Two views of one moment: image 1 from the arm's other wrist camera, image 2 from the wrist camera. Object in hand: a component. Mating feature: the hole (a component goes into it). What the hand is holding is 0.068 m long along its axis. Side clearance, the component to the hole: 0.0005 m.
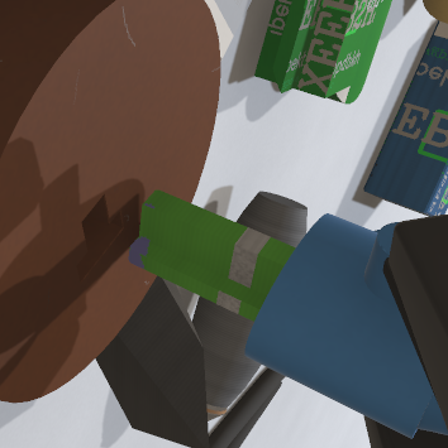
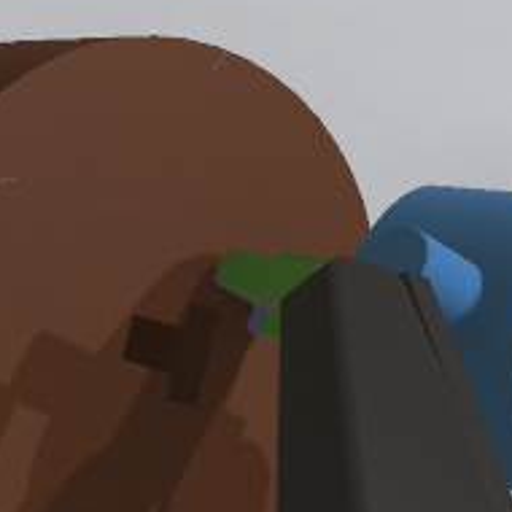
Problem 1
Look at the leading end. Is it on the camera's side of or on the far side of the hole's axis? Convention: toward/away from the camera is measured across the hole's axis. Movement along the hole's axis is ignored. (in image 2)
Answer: far side
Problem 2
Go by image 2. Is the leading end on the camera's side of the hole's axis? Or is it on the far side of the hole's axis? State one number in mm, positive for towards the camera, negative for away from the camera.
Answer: -6
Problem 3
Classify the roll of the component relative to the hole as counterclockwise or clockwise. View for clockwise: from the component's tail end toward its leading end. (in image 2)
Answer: clockwise
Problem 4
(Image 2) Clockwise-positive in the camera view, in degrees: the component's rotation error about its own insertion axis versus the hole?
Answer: 12.2°
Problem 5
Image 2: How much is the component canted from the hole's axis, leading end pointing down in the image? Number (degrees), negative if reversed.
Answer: 1.8
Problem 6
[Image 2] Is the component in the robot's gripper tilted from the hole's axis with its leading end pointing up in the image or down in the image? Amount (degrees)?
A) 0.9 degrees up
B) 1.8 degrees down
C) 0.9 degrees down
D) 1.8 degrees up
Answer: B
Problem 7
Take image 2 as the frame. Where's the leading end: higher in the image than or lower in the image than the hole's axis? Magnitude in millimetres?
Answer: 7 mm higher
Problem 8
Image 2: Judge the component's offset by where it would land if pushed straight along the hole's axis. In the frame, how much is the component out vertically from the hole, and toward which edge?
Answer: 7 mm, toward the top edge
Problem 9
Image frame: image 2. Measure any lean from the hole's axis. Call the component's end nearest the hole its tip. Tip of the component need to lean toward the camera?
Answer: No
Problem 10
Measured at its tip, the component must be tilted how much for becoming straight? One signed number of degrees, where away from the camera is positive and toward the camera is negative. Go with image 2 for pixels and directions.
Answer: +3.3°
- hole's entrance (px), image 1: (98, 232)
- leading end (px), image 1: (146, 219)
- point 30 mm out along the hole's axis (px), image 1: (376, 360)
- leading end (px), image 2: (249, 283)
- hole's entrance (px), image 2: (169, 349)
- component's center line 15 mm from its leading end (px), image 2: (380, 308)
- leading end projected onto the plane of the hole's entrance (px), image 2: (242, 281)
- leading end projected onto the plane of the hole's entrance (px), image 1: (139, 216)
